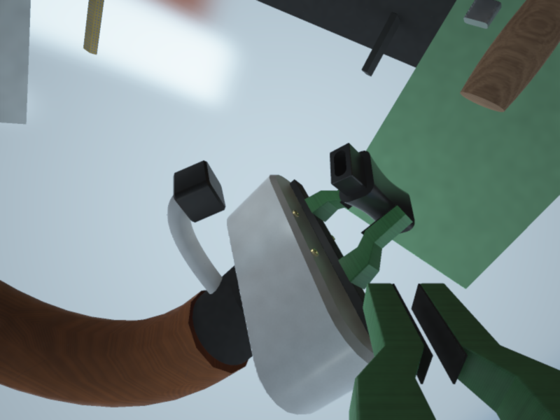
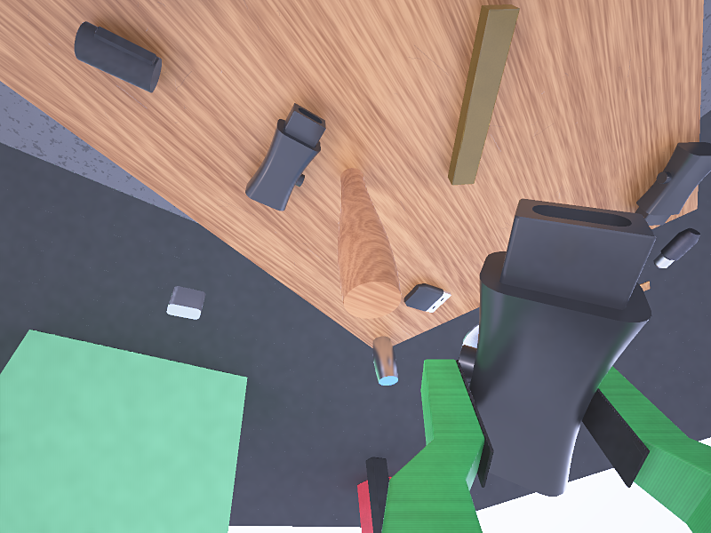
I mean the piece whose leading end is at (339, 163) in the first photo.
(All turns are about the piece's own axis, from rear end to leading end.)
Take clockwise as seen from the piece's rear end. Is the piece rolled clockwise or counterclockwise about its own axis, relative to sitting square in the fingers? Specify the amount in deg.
26° counterclockwise
